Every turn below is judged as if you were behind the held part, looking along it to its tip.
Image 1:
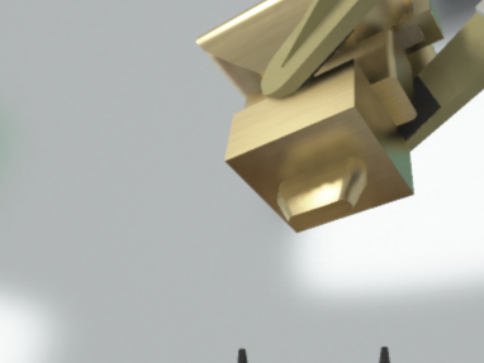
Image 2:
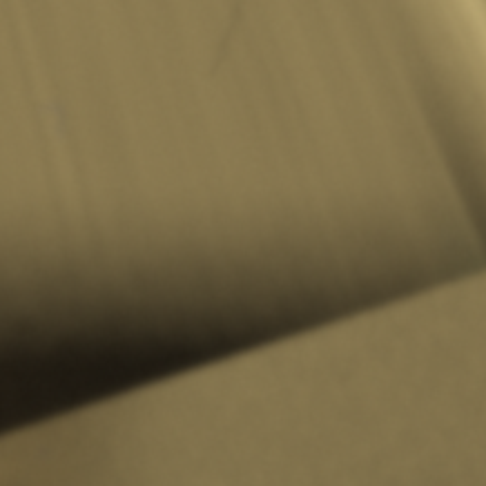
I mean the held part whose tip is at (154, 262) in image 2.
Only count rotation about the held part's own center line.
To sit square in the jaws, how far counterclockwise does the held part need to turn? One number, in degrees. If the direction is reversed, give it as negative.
-16.4
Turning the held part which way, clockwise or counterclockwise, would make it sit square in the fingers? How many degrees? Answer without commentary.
16.4° clockwise
